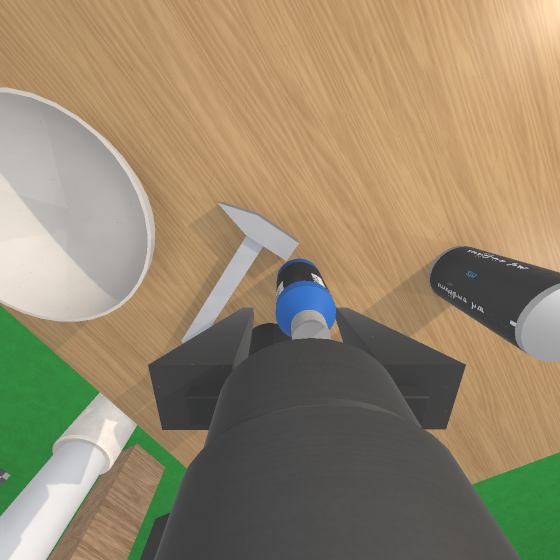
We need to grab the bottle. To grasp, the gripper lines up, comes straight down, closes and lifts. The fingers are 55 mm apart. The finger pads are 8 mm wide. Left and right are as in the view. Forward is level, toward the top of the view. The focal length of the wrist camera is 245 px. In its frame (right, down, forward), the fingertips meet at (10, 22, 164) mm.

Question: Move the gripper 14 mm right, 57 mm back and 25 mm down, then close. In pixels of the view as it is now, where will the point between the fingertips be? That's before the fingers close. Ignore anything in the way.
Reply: (308, 359)

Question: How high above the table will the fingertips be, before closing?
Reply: 108 mm

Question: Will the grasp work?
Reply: No.

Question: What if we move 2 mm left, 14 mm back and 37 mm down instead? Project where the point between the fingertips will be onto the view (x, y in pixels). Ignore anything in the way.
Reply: (289, 307)

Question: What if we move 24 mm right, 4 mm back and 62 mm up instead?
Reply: (357, 385)

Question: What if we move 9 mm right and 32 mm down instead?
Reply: (303, 293)

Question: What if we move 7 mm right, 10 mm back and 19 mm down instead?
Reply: (302, 312)

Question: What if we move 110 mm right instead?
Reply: (458, 312)

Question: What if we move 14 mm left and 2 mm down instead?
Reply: (274, 310)

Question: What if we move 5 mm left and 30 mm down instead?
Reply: (286, 295)

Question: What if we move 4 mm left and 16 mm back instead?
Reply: (288, 333)
